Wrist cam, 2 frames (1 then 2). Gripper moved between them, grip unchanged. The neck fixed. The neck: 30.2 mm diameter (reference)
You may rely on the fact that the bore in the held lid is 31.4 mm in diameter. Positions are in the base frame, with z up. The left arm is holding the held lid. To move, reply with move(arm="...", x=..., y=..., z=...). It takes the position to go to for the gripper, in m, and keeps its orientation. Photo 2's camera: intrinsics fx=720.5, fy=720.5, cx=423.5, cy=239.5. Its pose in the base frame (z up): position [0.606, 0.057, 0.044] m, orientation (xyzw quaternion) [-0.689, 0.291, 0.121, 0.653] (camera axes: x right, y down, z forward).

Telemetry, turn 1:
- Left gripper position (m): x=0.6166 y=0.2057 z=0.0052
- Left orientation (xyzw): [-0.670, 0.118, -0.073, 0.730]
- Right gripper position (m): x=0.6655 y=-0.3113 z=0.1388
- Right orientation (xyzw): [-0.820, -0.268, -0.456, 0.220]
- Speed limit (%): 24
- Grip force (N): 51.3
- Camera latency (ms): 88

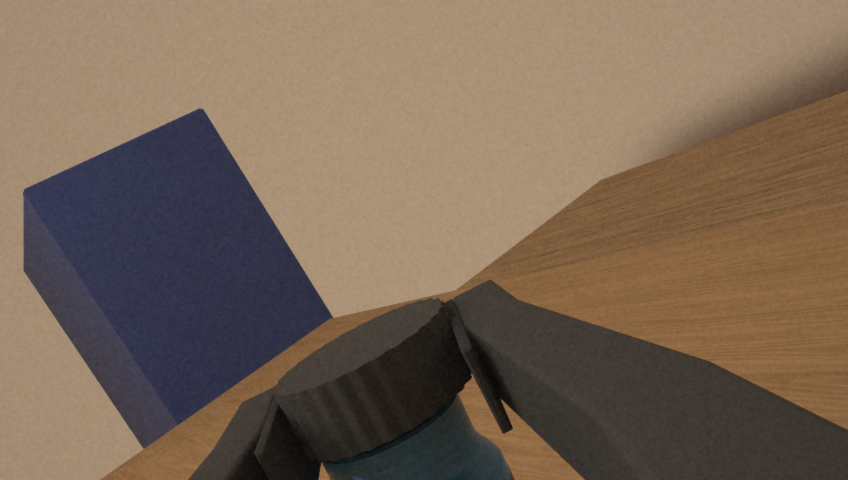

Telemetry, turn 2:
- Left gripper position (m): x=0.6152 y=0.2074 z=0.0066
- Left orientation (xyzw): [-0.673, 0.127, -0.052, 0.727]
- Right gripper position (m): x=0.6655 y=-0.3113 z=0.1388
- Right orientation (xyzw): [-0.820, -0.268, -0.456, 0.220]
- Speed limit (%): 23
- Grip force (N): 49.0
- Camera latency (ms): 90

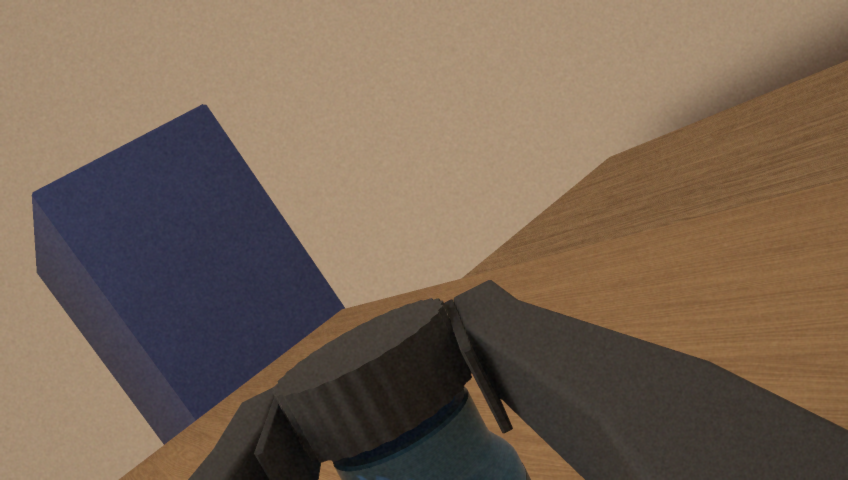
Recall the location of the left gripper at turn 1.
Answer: x=0.6166 y=0.2057 z=0.0052
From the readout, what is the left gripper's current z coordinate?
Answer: 0.0066 m
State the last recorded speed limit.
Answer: 23%
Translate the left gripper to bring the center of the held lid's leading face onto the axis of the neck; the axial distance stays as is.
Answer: move(arm="left", x=0.6151, y=0.2072, z=0.0066)
